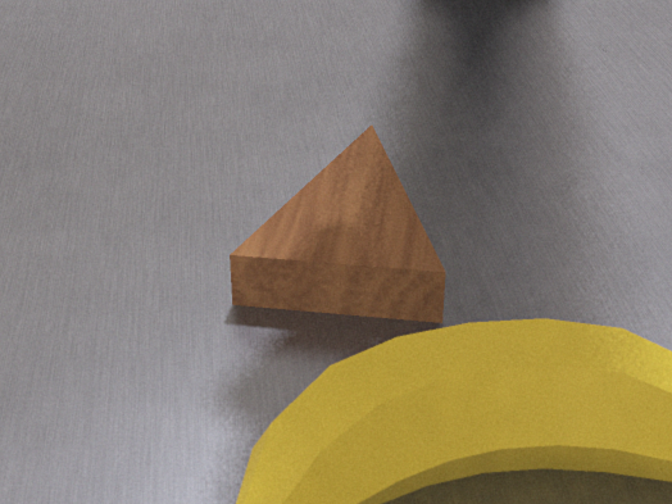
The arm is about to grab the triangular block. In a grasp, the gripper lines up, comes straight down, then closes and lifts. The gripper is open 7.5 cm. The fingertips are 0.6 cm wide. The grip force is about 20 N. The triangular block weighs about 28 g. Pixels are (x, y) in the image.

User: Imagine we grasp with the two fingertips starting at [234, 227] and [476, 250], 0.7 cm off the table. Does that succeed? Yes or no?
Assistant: Yes
